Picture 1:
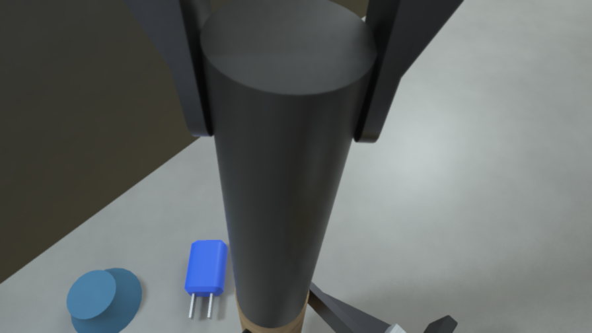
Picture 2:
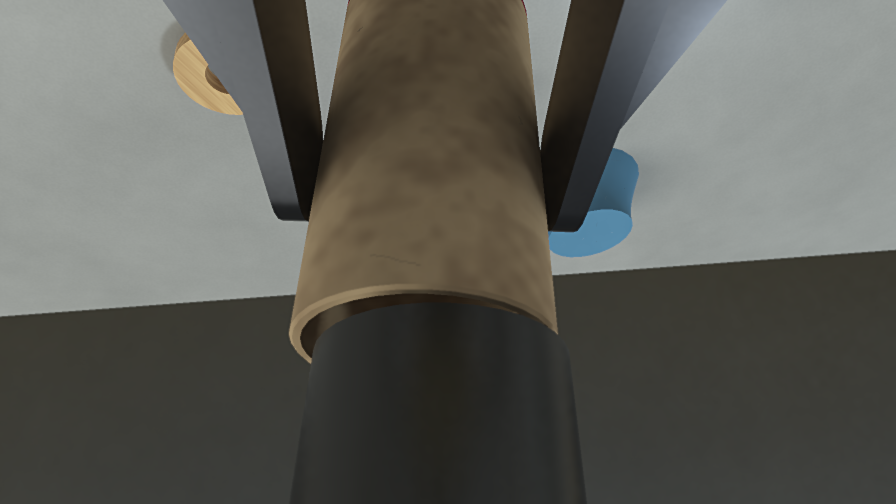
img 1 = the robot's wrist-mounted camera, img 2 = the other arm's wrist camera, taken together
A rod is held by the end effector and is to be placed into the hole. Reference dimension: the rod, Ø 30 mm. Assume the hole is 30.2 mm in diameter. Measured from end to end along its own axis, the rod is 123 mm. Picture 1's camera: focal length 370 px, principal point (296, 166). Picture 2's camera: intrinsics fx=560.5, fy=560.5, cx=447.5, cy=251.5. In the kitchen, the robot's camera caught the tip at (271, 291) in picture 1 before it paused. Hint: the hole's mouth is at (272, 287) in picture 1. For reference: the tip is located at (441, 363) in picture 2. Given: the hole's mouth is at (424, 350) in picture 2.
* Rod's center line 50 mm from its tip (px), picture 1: (275, 237)
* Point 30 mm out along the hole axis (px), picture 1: (272, 256)
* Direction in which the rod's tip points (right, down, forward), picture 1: [-0.08, 0.62, 0.78]
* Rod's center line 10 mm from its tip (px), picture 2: (439, 450)
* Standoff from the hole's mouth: 2 mm
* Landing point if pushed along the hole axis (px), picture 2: (441, 344)
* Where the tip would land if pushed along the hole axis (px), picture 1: (271, 293)

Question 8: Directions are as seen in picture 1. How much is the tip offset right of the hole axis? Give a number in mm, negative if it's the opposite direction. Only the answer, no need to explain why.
0

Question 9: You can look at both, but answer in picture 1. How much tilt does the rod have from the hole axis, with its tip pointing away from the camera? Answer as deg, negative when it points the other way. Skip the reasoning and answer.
1

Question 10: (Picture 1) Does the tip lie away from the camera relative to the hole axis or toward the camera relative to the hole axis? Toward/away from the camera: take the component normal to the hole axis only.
Toward

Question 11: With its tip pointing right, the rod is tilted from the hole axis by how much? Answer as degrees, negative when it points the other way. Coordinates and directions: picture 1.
-1
